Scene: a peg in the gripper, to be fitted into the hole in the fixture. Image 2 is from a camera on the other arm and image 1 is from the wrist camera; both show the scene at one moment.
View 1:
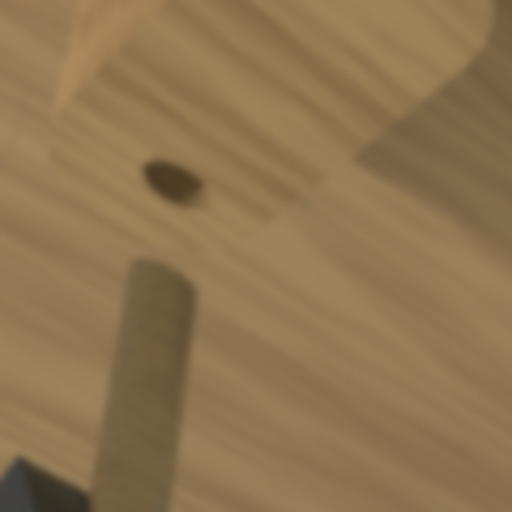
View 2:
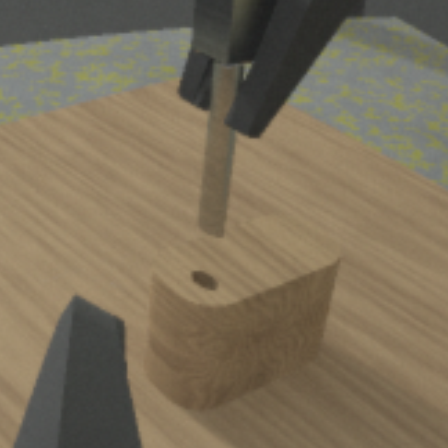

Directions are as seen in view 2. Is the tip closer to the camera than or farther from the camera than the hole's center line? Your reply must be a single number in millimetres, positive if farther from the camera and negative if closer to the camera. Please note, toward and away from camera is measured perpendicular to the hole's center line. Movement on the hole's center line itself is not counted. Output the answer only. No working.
0
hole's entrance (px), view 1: [177, 185]
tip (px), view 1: [163, 281]
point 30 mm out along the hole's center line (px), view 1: [149, 378]
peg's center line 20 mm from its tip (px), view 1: [142, 422]
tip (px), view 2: [210, 228]
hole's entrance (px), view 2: [204, 280]
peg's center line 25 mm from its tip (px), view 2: [220, 139]
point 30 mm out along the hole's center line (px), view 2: [216, 179]
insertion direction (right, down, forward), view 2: [-0.06, 0.77, 0.64]
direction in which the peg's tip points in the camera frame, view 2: [-0.06, 0.77, 0.64]
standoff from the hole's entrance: 16 mm
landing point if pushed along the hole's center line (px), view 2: [204, 280]
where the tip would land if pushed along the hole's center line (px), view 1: [177, 185]
